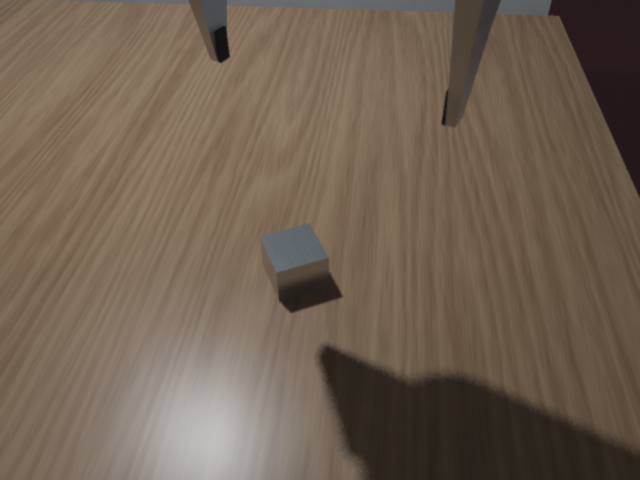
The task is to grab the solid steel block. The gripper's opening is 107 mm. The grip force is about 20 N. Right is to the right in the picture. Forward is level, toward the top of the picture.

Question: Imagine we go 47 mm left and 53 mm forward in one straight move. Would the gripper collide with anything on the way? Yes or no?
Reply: No
